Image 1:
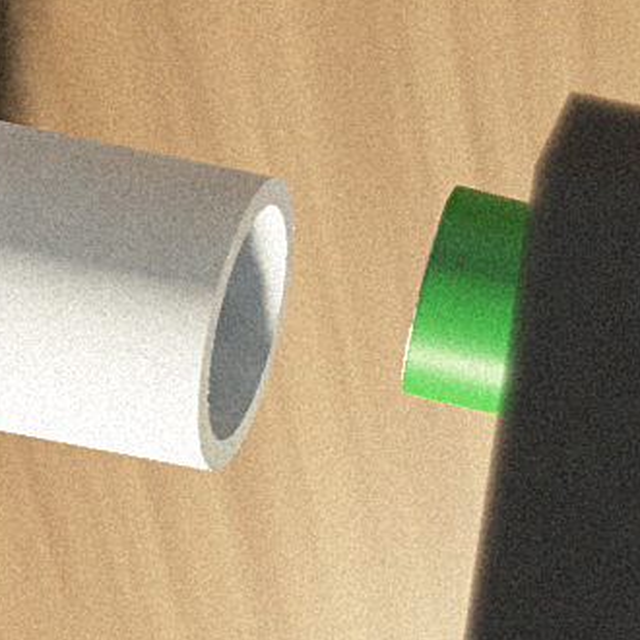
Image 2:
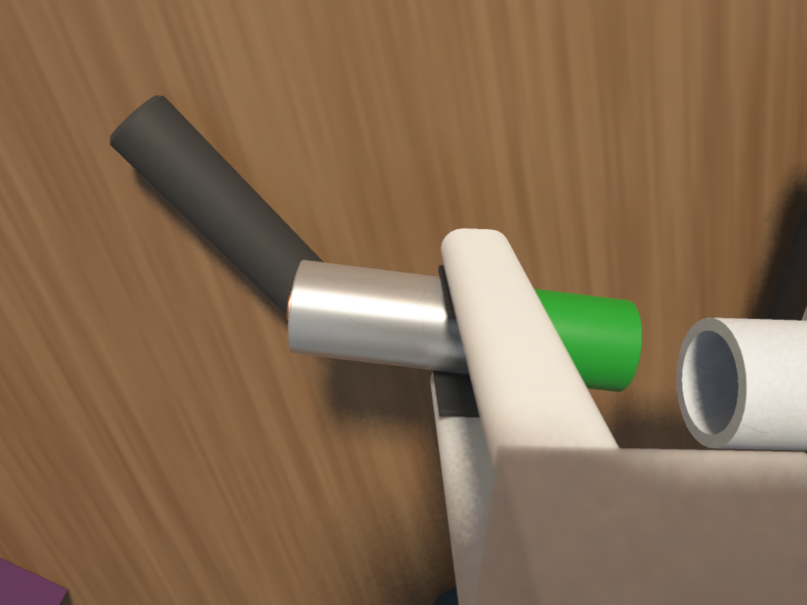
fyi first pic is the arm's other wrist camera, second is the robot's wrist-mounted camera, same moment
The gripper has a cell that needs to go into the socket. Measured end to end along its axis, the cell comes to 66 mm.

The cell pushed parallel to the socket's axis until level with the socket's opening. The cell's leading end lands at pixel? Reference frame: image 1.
(294, 261)
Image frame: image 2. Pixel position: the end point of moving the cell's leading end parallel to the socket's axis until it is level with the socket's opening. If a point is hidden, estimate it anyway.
(679, 347)
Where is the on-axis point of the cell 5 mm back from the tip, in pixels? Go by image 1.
(485, 301)
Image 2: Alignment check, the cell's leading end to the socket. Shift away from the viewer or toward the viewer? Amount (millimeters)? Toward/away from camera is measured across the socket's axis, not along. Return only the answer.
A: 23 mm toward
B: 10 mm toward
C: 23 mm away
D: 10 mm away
B
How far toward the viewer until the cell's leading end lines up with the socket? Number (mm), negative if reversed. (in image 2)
10
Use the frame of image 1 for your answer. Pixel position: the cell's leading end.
(427, 287)
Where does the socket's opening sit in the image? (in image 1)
(248, 323)
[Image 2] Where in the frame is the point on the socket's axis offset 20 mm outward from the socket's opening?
(599, 379)
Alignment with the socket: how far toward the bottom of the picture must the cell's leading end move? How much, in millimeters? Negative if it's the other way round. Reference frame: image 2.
6
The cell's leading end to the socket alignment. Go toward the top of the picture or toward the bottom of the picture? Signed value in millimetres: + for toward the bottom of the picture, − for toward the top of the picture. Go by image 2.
6
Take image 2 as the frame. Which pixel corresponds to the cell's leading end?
(623, 346)
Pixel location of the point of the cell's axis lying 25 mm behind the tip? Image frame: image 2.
(498, 330)
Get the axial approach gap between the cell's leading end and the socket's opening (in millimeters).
11
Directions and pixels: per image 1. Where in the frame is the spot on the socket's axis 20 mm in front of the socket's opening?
(501, 373)
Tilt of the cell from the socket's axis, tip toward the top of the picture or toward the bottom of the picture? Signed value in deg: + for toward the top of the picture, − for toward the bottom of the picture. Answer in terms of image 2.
-5
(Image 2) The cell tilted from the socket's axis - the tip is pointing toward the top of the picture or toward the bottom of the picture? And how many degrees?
5 degrees down
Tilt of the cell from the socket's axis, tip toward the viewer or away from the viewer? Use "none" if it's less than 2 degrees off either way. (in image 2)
none
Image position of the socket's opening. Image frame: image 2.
(707, 382)
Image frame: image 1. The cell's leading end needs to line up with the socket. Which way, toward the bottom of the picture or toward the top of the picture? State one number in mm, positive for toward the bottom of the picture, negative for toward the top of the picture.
6
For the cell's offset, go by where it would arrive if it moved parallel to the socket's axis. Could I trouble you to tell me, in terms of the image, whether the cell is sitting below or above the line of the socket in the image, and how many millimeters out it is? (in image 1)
Above, 6 mm
